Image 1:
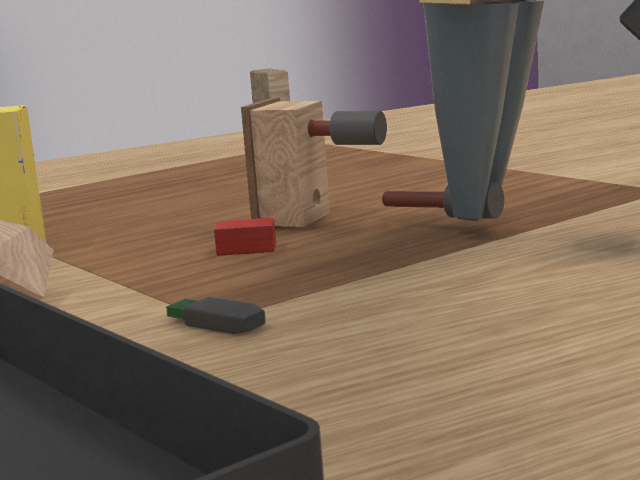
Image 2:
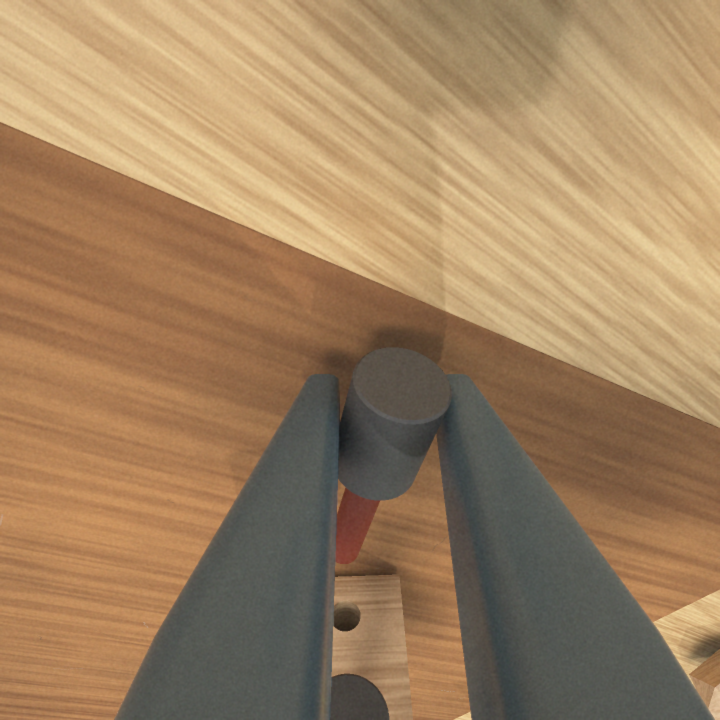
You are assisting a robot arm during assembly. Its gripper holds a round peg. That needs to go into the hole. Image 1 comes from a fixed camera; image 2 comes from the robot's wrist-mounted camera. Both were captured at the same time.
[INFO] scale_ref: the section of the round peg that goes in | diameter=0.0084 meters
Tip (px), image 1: [385, 198]
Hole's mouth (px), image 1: [316, 197]
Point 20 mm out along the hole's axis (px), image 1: [349, 198]
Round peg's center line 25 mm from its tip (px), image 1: [426, 199]
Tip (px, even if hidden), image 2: [342, 549]
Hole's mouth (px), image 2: [345, 615]
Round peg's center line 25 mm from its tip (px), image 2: [360, 499]
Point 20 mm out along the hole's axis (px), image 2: [344, 586]
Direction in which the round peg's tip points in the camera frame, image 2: [-0.18, 0.69, 0.70]
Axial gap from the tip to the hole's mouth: 41.0 mm
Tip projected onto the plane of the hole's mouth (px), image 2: [345, 615]
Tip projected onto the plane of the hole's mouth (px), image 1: [316, 197]
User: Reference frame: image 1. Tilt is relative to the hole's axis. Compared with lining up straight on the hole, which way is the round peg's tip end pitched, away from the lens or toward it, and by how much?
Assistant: Away from the lens, 10.7°
